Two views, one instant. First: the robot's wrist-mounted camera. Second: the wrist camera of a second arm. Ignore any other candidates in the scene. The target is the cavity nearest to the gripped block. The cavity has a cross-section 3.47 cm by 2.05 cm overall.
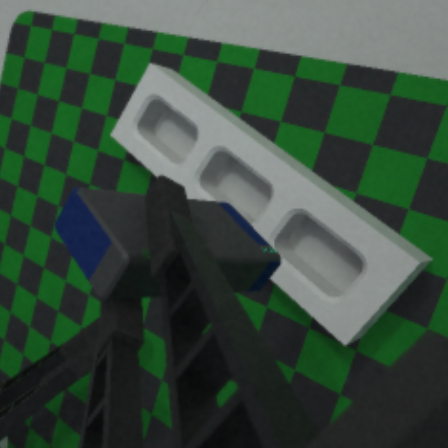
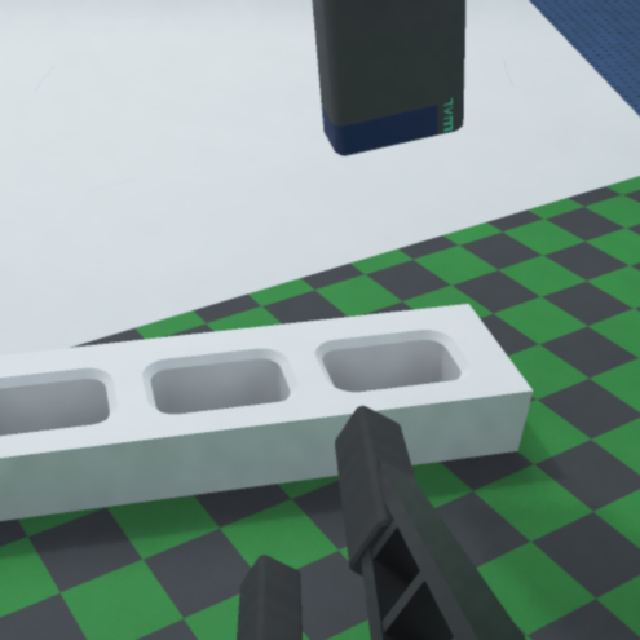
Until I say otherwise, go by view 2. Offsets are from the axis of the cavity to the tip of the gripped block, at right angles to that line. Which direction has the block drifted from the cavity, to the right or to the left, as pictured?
It has drifted to the left.
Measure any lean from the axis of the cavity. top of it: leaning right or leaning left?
left
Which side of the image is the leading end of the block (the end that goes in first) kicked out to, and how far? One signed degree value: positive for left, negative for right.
-7.5°
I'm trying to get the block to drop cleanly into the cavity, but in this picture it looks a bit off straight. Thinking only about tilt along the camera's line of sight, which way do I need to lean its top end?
Away from the camera
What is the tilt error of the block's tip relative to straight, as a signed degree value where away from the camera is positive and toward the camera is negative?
+5.8°
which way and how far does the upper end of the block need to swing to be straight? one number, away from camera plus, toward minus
+5.8°
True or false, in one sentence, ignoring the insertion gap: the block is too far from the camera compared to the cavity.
True, it is too far from the camera.
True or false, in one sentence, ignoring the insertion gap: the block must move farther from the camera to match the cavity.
False, it must not move farther from the camera.
